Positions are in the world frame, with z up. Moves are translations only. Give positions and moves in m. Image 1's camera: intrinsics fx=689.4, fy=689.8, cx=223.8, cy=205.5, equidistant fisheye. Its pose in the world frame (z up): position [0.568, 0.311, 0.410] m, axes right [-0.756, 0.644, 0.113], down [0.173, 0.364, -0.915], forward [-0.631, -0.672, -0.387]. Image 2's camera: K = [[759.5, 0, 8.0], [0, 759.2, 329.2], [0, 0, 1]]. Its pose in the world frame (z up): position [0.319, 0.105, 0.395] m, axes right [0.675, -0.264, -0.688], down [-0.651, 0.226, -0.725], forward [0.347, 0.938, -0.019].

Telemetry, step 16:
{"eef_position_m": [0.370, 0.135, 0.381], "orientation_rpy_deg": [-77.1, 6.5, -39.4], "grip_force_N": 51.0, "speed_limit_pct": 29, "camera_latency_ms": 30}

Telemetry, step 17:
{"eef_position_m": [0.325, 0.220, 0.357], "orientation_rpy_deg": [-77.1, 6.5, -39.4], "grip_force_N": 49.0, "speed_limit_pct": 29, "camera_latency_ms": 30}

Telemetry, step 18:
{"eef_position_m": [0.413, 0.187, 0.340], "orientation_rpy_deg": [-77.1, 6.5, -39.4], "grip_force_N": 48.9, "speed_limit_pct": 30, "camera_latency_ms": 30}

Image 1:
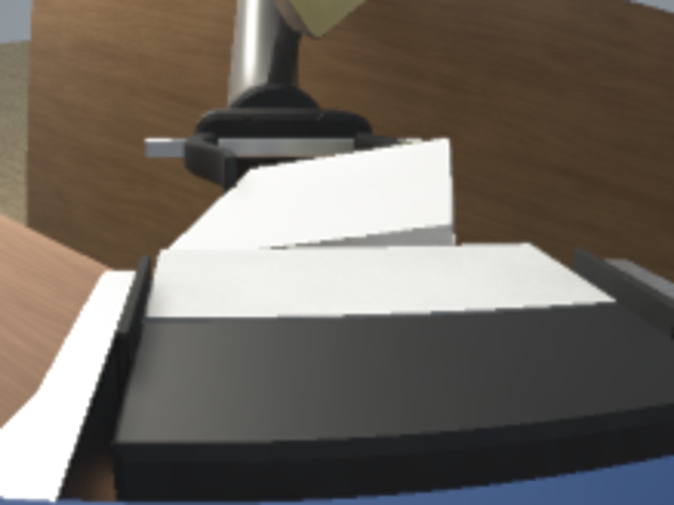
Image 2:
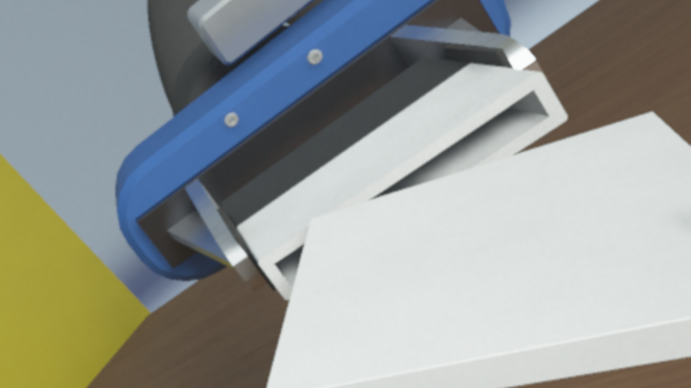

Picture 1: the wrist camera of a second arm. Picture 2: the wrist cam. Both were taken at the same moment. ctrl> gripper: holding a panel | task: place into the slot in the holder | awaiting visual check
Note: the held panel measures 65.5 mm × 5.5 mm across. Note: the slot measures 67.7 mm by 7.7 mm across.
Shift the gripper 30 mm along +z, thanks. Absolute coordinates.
[0.413, 0.187, 0.370]

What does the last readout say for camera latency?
30 ms

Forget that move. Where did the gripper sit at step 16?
[0.370, 0.135, 0.381]

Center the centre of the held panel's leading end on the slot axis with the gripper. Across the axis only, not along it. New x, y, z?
[0.406, 0.193, 0.340]
